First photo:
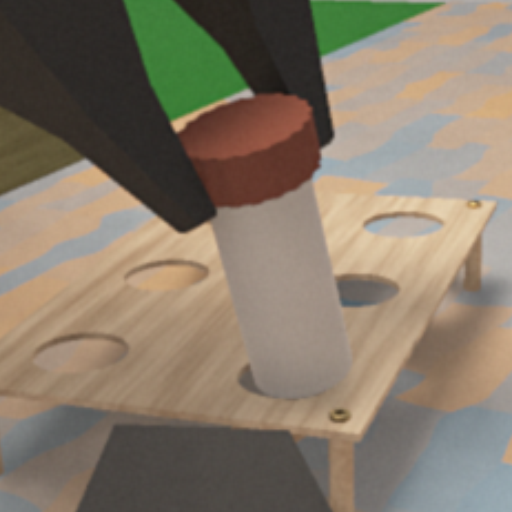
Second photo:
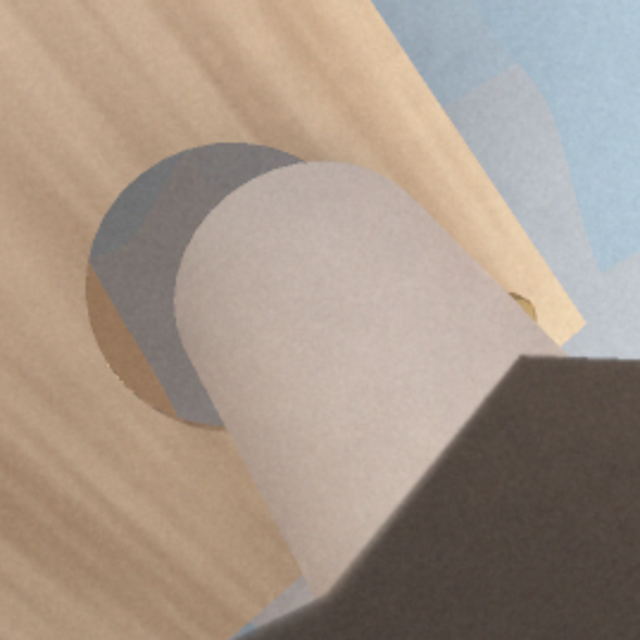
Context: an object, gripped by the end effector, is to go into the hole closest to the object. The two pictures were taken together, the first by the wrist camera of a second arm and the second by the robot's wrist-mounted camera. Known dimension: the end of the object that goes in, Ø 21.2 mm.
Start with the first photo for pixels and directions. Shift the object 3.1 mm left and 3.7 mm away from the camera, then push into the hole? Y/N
No. Swing the object's back end 10° right and 10° away from the camera, pivoting on its tip. Then make that move, and guide it straight in.
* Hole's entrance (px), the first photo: (289, 375)
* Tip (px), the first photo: (303, 371)
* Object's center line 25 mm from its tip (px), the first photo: (278, 271)
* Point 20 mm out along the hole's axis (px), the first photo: (285, 288)
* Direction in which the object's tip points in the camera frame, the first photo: [0.26, 0.80, 0.54]
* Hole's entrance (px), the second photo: (241, 293)
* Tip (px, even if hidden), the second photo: (310, 289)
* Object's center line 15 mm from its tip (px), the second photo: (379, 382)
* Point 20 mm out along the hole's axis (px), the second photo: (313, 357)
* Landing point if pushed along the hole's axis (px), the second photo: (302, 283)
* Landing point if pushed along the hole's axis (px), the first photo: (304, 382)
